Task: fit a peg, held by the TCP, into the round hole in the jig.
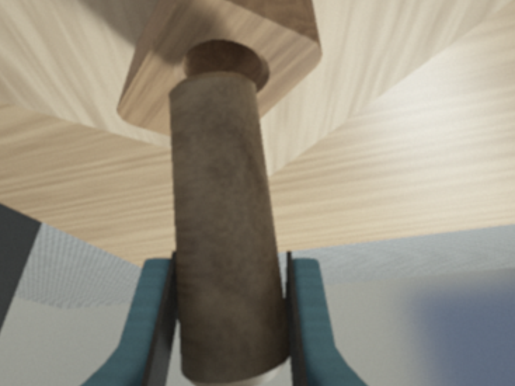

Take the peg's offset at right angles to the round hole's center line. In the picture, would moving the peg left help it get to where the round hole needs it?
No
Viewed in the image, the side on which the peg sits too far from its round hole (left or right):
Left
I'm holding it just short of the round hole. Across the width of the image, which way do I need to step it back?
To the right.
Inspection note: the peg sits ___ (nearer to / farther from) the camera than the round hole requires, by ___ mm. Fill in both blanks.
Nearer to, 3 mm
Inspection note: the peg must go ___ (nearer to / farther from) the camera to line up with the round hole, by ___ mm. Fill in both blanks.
Farther from, 3 mm
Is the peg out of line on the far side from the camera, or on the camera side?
On the camera side, 3 mm.
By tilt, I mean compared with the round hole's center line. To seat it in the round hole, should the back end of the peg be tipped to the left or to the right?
left
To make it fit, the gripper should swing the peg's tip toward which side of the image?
Right
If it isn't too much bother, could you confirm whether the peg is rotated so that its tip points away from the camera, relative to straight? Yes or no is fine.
No
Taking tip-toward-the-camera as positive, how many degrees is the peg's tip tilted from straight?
21 degrees
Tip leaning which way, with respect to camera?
Toward the camera.
